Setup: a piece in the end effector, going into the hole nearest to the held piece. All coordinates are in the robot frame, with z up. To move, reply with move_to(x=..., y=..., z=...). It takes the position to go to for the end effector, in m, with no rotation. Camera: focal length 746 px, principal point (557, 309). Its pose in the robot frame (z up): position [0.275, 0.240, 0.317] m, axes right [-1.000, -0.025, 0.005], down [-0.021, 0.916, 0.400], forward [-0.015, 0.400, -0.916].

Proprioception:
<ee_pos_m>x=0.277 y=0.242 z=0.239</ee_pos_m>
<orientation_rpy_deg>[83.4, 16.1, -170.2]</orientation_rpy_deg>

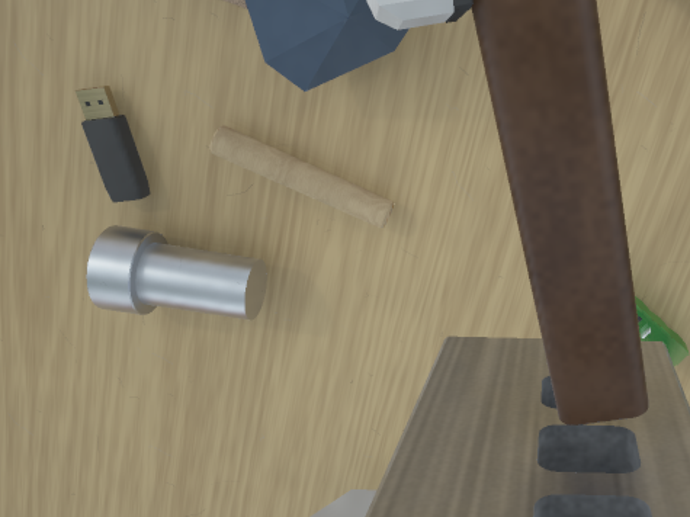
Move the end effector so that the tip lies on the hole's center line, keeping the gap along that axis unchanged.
move_to(x=0.279, y=0.241, z=0.244)

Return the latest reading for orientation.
[83.4, 16.1, -170.2]
